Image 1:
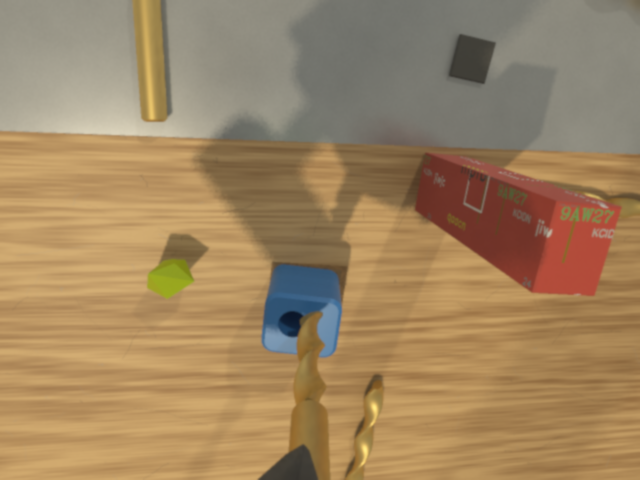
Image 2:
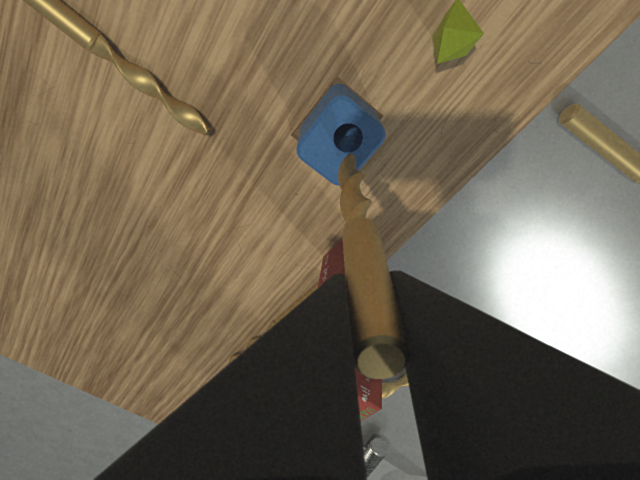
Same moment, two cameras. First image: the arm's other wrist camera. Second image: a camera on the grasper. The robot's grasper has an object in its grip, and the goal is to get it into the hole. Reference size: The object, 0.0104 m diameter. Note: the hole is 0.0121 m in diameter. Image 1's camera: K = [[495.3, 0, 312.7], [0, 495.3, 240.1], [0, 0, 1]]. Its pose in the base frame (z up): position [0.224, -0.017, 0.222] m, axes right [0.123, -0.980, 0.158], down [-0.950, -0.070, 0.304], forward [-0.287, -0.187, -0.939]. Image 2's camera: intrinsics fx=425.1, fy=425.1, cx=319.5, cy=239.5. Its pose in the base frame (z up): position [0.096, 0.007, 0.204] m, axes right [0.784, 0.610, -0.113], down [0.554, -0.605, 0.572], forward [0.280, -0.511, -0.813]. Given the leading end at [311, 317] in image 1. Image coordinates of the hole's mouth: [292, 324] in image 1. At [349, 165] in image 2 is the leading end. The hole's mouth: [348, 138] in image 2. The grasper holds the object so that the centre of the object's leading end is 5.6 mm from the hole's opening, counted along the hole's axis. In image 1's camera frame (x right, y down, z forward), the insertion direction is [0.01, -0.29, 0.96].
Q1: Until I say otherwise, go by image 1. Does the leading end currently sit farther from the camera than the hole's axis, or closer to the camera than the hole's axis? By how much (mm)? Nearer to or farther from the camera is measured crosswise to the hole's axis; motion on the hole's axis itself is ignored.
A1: 6.1 mm closer
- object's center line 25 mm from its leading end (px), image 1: [310, 349]
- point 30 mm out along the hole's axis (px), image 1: [288, 362]
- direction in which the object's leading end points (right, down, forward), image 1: [0.00, -0.29, 0.96]
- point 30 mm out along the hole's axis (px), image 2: [352, 159]
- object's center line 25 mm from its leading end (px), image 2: [353, 186]
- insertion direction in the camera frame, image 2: [0.01, -0.46, 0.89]
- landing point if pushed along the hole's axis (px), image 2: [349, 161]
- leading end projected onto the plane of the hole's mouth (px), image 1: [311, 312]
